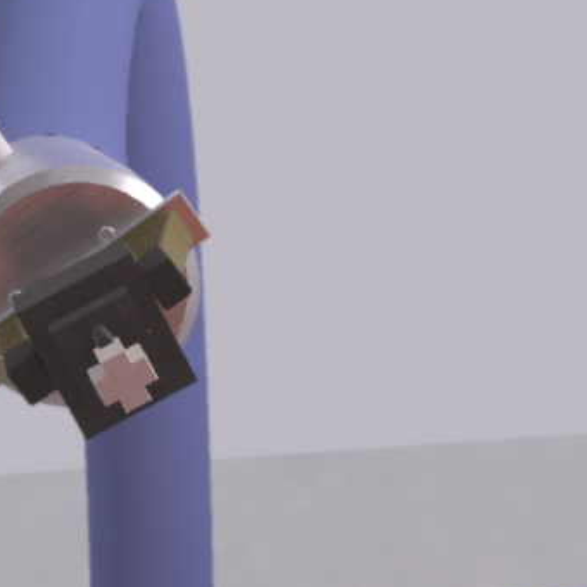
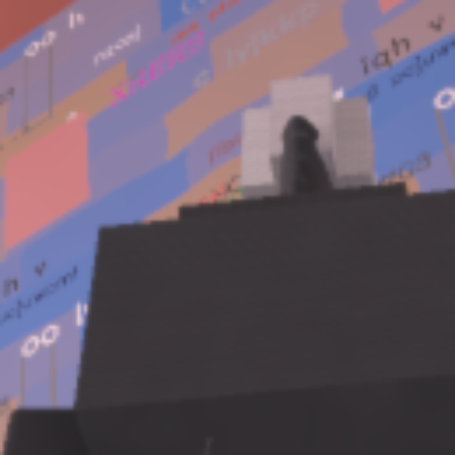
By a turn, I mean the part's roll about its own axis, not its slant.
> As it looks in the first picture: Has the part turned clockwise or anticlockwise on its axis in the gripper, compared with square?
clockwise

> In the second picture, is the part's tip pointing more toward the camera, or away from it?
away

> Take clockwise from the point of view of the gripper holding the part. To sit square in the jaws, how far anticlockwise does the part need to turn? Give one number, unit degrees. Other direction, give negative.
-8

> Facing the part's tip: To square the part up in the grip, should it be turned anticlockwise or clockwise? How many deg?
8 deg anticlockwise
